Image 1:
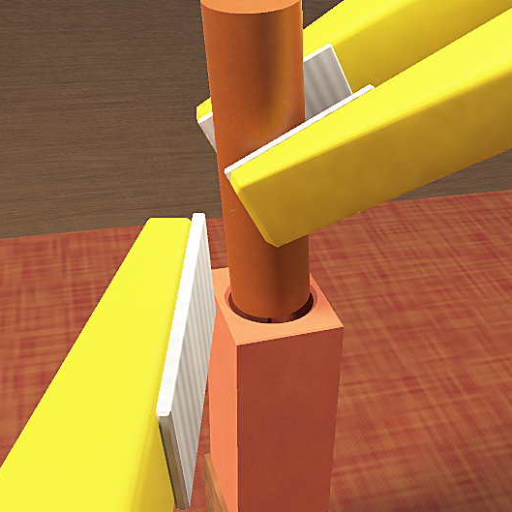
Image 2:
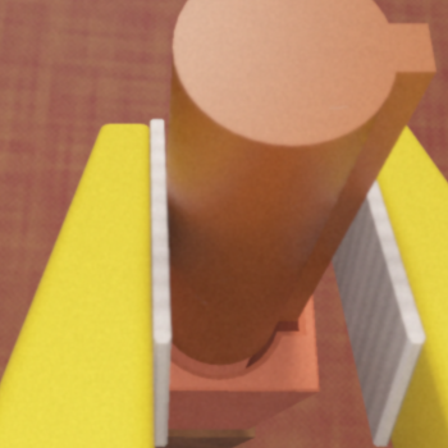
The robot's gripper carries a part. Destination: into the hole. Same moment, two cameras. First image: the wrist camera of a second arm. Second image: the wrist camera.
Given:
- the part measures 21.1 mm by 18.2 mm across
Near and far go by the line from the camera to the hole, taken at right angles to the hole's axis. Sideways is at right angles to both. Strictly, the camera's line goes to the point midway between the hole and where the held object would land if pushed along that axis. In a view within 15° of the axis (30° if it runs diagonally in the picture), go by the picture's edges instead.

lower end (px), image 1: (270, 292)
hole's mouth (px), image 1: (271, 296)
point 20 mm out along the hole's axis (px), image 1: (272, 221)
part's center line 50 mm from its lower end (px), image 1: (257, 90)
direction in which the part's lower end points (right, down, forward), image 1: [0.02, 0.79, 0.61]
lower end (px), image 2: (217, 306)
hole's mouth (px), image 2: (216, 308)
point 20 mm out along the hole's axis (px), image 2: (237, 275)
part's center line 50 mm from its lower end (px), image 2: (257, 151)
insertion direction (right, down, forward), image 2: [-0.05, 0.35, 0.94]
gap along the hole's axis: 1 mm
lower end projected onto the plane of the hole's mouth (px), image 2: (216, 308)
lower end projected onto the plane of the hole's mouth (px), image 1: (270, 296)
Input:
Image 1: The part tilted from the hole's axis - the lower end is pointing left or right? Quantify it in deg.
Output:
right, 4 deg
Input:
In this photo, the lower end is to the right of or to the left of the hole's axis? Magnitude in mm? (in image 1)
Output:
0 mm
